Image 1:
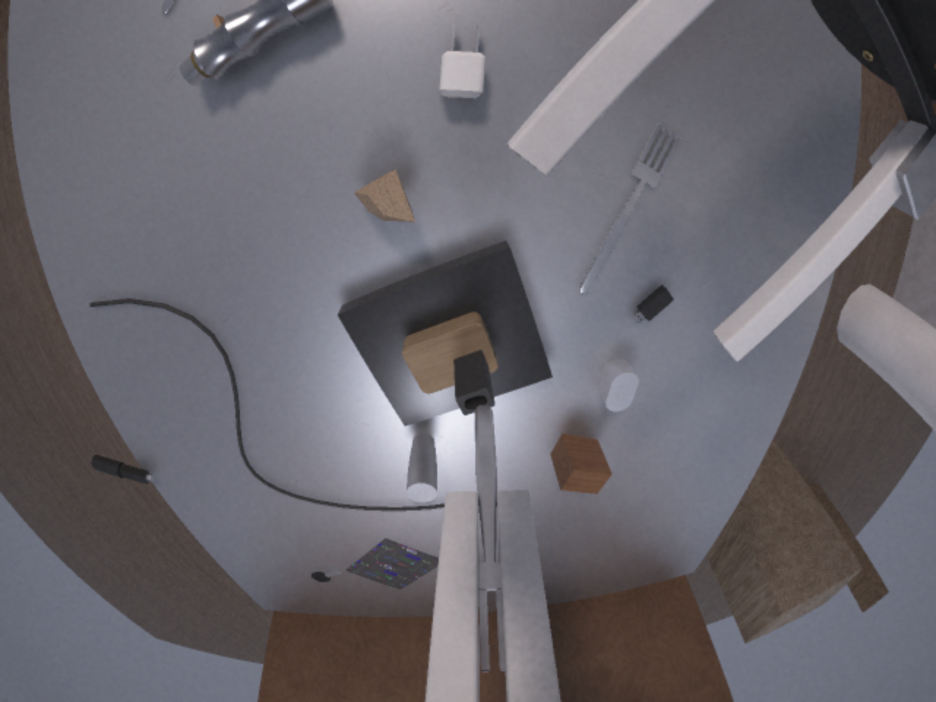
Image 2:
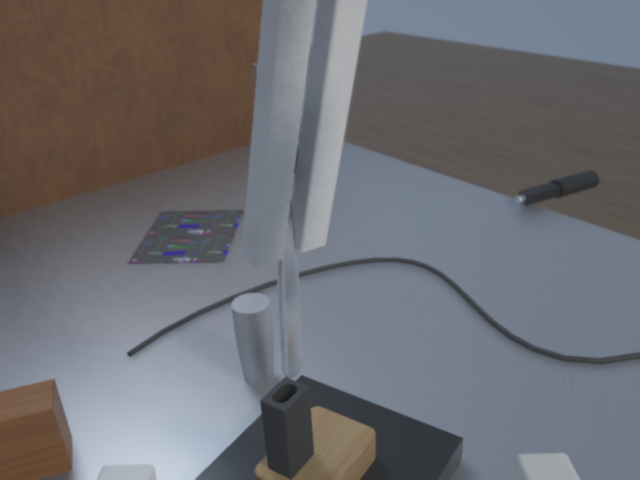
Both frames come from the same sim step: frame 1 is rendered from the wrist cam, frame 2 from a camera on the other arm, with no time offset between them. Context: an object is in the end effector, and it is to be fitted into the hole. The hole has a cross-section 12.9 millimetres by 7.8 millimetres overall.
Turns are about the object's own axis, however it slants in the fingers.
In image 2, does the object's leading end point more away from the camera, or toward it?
away
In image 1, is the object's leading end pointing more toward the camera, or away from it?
away
